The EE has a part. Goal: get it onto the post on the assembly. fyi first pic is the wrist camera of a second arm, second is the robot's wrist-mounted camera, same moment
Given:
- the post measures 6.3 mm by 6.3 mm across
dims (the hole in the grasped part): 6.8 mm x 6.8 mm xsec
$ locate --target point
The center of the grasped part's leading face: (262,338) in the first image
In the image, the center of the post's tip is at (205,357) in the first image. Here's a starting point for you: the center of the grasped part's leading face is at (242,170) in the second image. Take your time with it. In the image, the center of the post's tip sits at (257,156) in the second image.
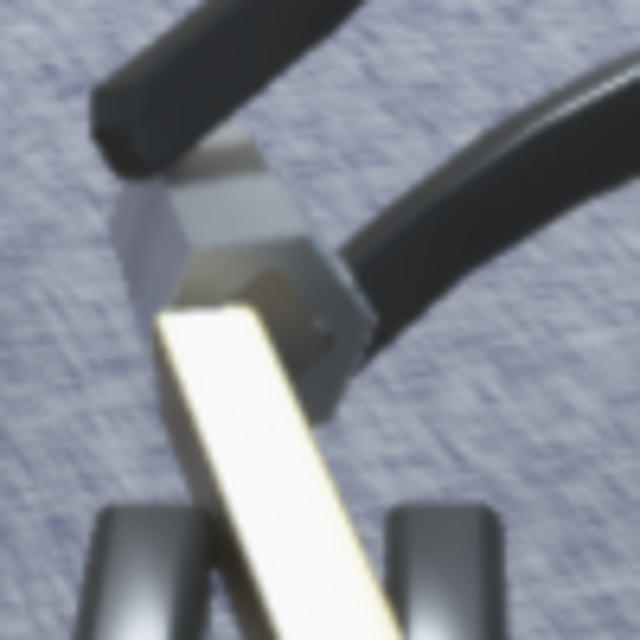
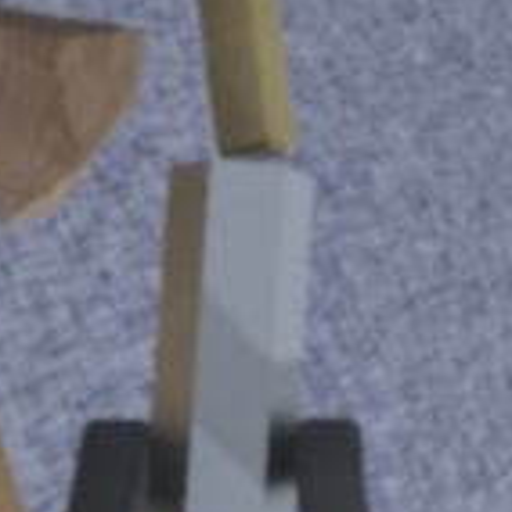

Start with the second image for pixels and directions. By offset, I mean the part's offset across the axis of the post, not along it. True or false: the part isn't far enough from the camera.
True
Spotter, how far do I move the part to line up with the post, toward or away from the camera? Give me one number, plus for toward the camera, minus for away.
-4 mm
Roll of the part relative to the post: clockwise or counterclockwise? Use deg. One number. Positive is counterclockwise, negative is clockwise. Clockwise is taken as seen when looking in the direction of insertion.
-35
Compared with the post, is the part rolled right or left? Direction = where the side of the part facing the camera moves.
Right
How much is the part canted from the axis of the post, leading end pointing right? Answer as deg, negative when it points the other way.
11
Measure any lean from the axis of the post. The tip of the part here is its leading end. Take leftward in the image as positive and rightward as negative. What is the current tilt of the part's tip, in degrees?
-11°
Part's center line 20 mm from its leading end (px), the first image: (230,267)
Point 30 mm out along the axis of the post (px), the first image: (132,179)
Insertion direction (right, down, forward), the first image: [0.22, 0.40, -0.89]
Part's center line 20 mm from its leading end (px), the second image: (228,369)
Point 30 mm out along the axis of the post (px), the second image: (295,448)
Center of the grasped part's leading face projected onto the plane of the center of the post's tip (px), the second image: (239,151)
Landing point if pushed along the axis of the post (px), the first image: (268,351)
